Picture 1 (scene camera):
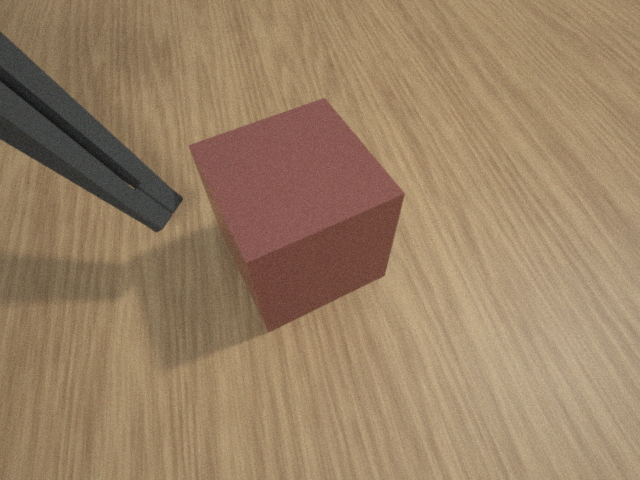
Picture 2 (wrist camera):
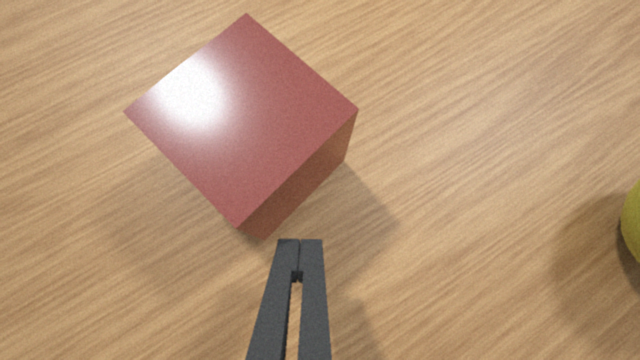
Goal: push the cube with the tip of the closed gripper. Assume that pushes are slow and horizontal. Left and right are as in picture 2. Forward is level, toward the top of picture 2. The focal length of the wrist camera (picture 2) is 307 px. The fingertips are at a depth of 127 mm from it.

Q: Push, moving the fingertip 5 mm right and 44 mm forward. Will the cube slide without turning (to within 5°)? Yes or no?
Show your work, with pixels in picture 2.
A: The push goes from (300, 244) to (313, 144).
In picture 2, it goes mostly up.
The center of mass is at (256, 141). Projected to the push's height, it's at (253, 133).
The push's line passes right of the center of mass.
Pushing up, right of the center of mass, turns it counterclockwise.
Answer: No

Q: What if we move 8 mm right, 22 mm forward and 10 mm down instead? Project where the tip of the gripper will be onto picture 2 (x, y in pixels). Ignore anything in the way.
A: (319, 197)

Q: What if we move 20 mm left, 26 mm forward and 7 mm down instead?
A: (258, 186)

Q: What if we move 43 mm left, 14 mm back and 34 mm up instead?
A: (147, 286)

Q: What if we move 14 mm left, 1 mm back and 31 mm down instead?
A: (275, 250)

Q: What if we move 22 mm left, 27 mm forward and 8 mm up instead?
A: (246, 175)

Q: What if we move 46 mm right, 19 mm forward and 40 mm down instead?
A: (386, 213)

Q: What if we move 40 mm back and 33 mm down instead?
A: (302, 332)
